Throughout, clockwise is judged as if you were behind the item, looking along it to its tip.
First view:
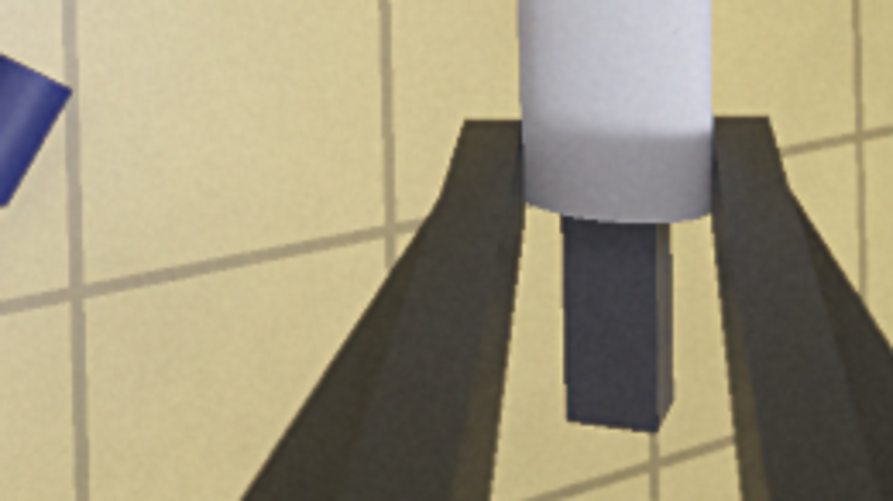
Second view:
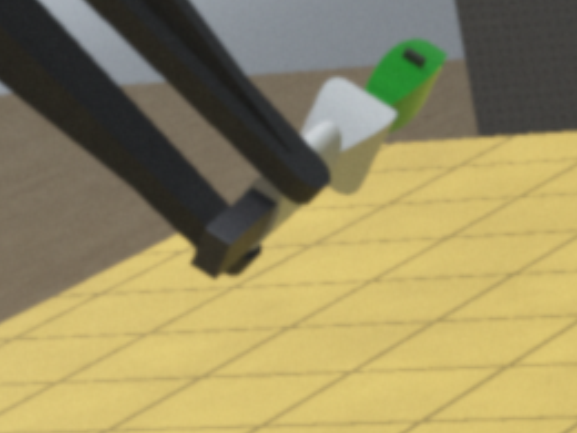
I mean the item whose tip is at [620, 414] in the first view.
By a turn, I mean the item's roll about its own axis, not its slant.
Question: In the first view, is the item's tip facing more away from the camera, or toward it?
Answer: Away

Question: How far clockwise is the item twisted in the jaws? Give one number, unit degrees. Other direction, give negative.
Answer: 16

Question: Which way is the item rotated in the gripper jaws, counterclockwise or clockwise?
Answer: Clockwise
